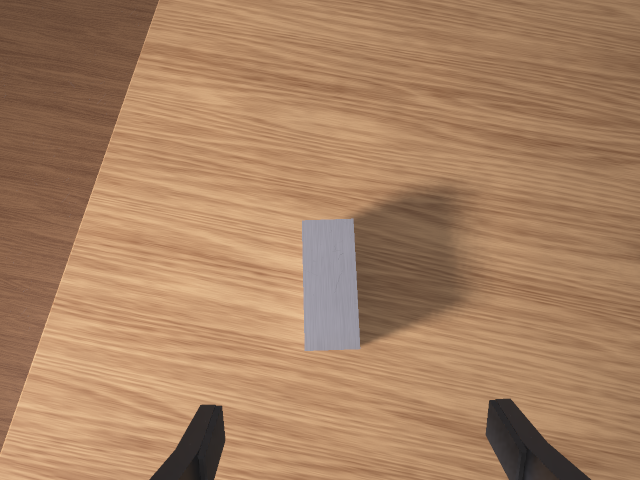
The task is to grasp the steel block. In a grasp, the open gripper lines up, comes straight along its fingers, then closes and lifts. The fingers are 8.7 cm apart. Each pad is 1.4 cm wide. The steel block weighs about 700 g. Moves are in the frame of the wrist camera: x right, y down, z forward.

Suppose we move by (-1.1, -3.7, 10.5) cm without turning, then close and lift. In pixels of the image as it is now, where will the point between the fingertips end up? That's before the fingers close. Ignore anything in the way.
(320, 279)

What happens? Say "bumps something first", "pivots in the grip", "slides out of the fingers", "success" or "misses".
success
